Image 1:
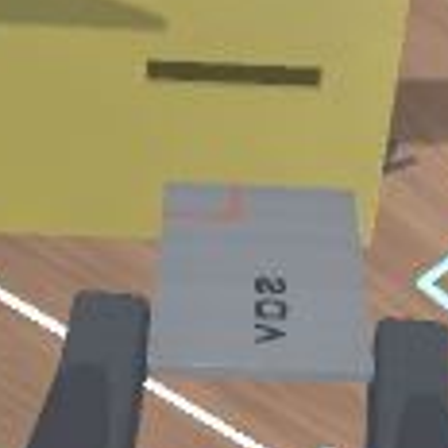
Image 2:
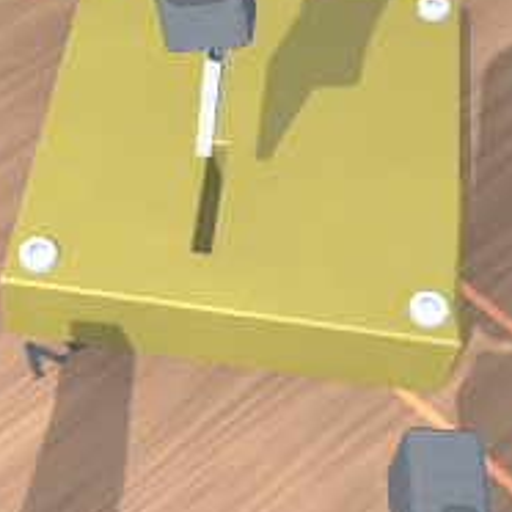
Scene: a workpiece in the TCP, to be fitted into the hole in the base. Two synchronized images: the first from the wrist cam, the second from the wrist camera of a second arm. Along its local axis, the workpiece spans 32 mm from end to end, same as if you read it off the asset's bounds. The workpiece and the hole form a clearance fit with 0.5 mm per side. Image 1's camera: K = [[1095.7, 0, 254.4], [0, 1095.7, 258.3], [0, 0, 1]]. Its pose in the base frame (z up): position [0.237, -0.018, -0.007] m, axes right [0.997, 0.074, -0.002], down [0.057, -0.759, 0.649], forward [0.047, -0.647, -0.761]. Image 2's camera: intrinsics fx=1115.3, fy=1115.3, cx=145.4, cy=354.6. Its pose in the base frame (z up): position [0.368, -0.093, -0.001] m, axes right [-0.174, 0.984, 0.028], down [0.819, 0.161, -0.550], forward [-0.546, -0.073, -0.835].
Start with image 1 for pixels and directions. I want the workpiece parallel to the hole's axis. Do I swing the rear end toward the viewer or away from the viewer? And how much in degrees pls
0.0°
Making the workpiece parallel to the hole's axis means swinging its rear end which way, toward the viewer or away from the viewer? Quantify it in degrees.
0.0°
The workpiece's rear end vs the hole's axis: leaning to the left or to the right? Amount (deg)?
0.0°
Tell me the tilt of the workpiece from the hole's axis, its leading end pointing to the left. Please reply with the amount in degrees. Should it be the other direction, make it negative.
0.0
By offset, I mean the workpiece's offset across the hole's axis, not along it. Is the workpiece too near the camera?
No
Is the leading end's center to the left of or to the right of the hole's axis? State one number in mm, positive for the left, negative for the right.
-4.1
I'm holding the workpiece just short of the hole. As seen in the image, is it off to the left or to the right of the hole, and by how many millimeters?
To the right, 4.1 mm
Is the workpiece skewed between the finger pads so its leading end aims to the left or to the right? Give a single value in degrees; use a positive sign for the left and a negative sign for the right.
+3.7
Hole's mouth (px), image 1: [231, 75]
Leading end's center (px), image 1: [259, 190]
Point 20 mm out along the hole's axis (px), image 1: [228, 155]
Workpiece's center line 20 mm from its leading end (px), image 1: [260, 297]
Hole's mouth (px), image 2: [210, 194]
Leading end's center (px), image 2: [212, 98]
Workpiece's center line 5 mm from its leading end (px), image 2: [215, 73]
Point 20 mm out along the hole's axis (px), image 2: [220, 108]
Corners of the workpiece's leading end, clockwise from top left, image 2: [215, 44], [228, 45], [210, 157], [195, 155]
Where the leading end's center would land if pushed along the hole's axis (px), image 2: [200, 211]
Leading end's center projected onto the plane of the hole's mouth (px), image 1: [259, 83]
